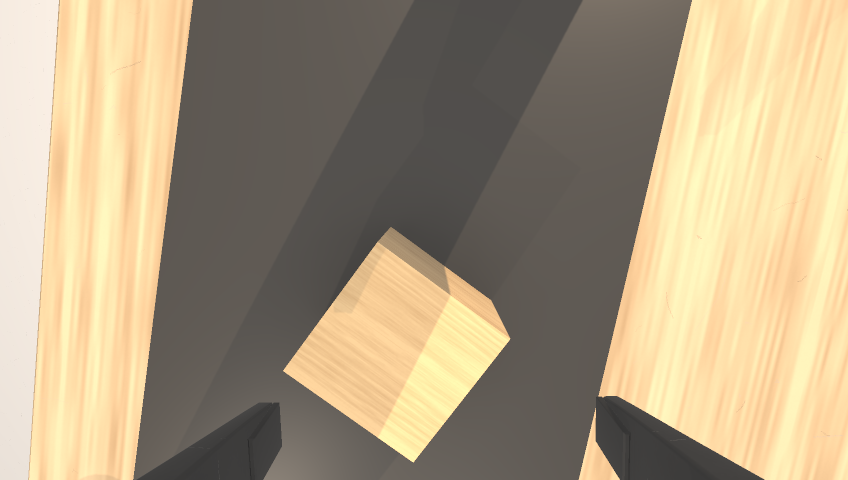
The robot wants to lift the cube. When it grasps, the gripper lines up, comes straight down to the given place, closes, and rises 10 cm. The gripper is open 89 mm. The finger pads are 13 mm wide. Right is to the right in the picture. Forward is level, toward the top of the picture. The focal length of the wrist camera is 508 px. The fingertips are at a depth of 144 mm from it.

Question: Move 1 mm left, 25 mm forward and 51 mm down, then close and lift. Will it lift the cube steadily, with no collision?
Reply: No.

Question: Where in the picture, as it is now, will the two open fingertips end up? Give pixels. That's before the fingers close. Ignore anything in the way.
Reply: [316, 297] and [552, 292]

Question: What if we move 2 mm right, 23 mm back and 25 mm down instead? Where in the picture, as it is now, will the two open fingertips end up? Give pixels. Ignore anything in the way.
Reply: [311, 452] and [575, 447]

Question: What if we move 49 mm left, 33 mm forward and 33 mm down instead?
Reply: [165, 284] and [424, 279]

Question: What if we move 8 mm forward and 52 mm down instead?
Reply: [320, 338] and [552, 333]

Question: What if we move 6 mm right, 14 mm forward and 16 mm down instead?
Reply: [314, 358] and [600, 352]

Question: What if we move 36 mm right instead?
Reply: [408, 424] and [725, 418]
